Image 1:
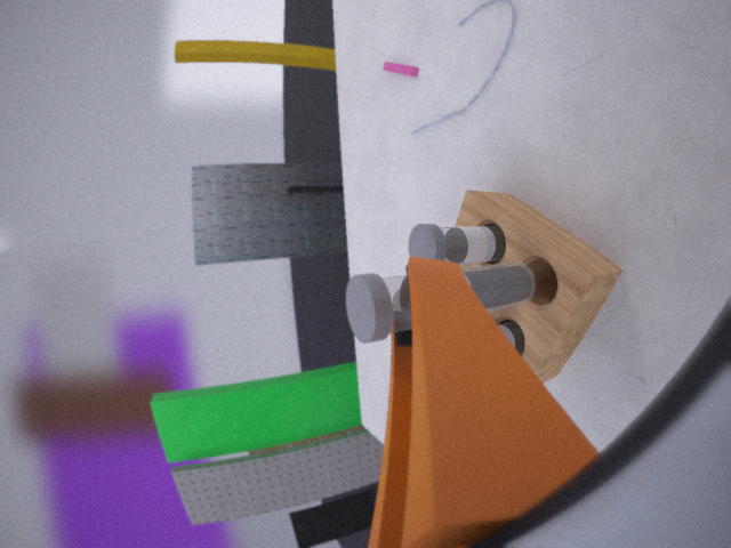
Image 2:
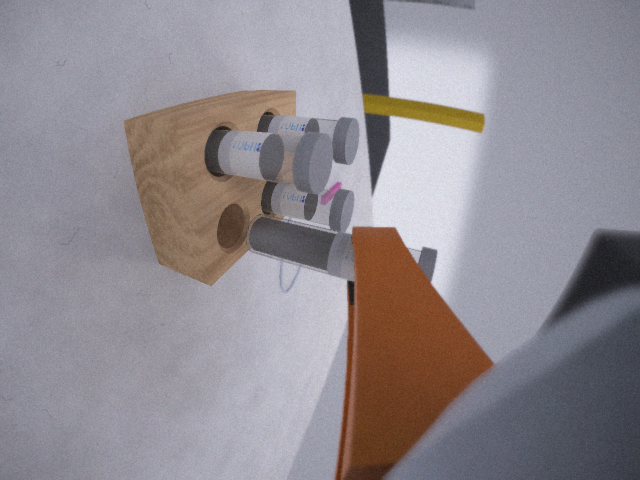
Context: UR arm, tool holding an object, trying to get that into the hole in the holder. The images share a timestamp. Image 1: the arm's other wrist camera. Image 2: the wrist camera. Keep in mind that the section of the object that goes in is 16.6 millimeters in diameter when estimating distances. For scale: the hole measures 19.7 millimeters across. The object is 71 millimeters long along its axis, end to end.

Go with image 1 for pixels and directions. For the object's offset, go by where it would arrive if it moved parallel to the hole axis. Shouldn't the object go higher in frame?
No
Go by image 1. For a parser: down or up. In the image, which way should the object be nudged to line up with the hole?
down
